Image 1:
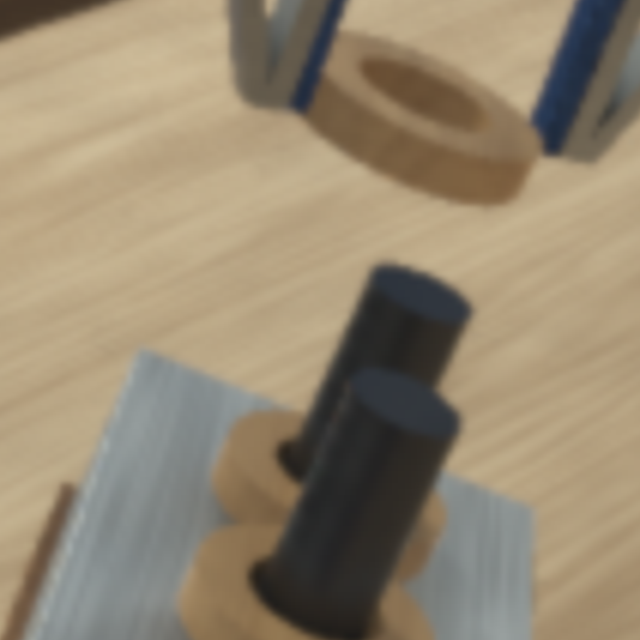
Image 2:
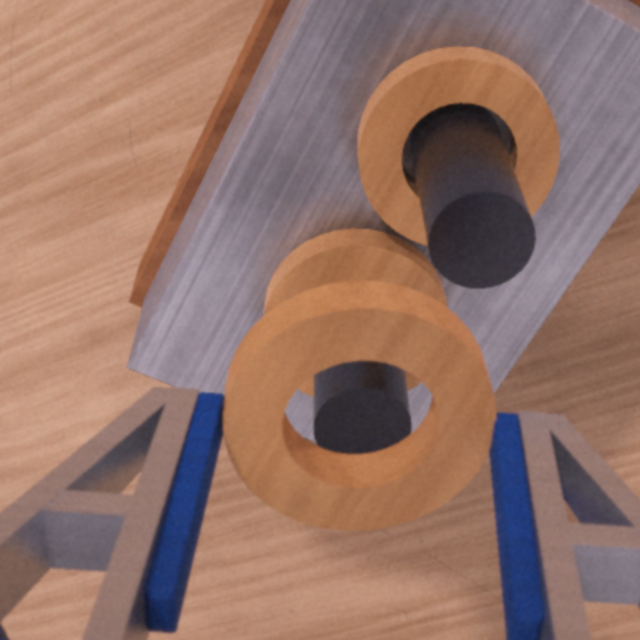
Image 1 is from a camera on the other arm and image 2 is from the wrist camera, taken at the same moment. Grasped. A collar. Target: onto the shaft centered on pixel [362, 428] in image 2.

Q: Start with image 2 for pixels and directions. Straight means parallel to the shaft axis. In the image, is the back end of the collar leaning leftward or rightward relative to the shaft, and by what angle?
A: Rightward, 2°

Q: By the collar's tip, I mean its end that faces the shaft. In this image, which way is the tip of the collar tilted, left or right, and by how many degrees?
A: Left, 2 degrees

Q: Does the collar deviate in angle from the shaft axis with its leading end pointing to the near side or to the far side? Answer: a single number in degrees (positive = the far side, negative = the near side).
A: 0

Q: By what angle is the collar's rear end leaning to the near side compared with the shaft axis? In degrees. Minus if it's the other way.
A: 0

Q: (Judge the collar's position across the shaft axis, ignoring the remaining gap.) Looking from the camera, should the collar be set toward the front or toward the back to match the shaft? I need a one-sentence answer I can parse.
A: It should be set toward the back.
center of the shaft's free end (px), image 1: x=407, y=402
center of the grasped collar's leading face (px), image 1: x=403, y=140
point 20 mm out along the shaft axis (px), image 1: x=492, y=216
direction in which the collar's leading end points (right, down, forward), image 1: [-0.41, 0.87, 0.28]
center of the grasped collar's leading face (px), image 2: x=357, y=394
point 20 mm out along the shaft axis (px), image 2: x=369, y=546
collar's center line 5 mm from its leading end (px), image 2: x=361, y=425
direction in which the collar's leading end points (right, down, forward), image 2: [-0.10, -0.54, 0.84]
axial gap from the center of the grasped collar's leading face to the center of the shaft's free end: 0.0184 m
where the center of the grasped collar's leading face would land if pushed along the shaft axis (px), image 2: x=352, y=297
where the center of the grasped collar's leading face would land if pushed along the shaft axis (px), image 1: x=330, y=304
